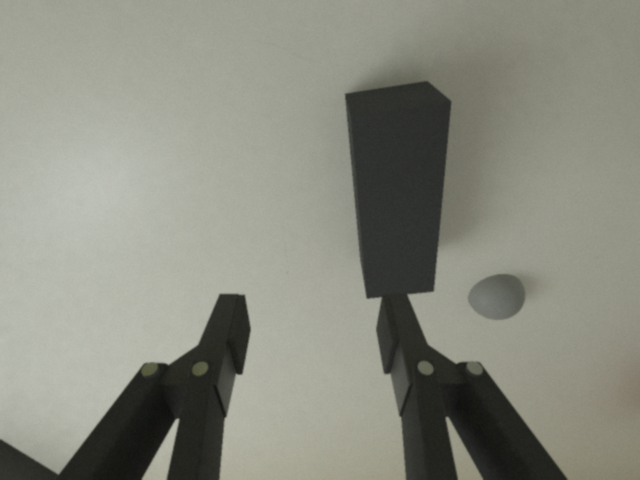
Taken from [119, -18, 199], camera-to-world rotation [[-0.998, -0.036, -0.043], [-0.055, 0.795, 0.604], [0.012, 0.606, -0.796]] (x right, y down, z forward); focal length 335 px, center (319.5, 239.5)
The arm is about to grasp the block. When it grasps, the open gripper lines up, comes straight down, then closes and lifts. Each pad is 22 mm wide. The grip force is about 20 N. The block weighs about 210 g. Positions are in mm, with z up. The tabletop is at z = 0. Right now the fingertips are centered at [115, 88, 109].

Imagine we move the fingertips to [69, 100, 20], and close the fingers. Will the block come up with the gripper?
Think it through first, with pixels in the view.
Open fingertips: [343, 220] and [425, 220]
Their height above the table: 20 mm
Way in: a finger hits the block at [438, 225].
Answer: No
